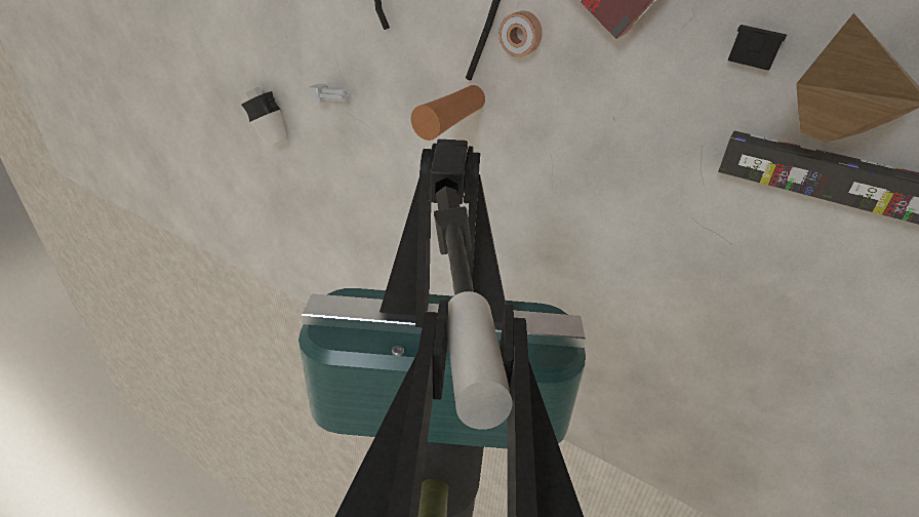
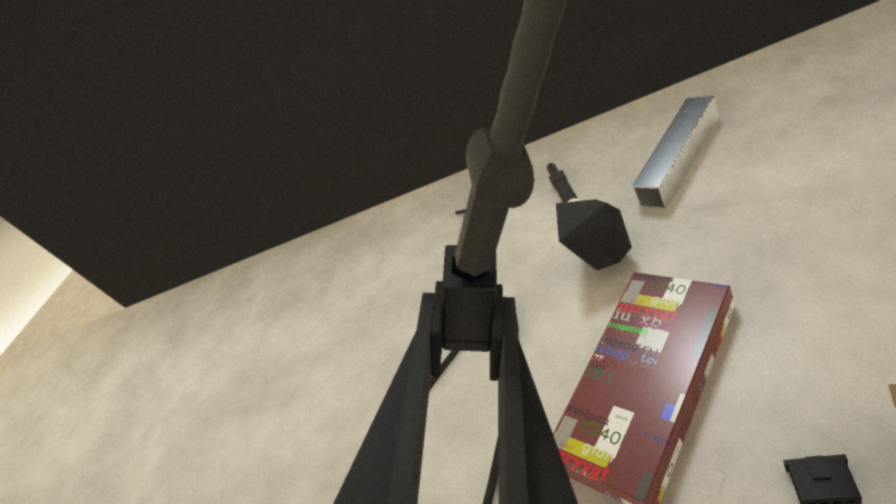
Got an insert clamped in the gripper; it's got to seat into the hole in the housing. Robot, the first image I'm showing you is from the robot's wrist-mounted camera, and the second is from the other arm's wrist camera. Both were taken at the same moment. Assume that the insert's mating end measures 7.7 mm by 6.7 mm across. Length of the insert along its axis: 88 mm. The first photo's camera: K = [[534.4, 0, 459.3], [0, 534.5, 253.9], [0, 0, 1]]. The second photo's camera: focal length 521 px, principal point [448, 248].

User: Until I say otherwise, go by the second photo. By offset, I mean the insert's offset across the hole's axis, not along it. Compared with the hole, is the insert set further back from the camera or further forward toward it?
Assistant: Further forward

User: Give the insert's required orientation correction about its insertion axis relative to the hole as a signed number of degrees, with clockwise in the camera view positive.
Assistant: 8°

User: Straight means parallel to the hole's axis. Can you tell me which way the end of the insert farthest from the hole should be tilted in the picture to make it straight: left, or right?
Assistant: Left

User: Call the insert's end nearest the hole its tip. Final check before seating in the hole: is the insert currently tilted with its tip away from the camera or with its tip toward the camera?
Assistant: It is tilted with its tip 8° toward the camera.

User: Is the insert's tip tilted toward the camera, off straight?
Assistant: Yes.
